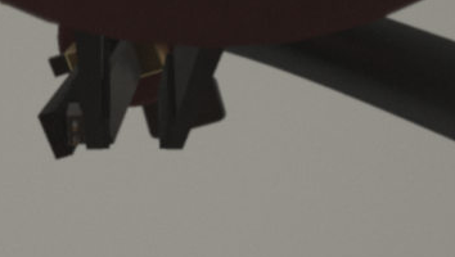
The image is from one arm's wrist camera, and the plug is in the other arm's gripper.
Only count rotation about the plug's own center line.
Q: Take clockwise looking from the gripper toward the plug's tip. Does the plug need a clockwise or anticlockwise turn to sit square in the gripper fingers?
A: Clockwise
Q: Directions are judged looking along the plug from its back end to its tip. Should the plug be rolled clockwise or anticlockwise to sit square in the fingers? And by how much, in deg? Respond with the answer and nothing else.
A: 18 degrees clockwise
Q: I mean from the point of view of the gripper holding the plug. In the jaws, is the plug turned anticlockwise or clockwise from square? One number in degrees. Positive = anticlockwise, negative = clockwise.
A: +18
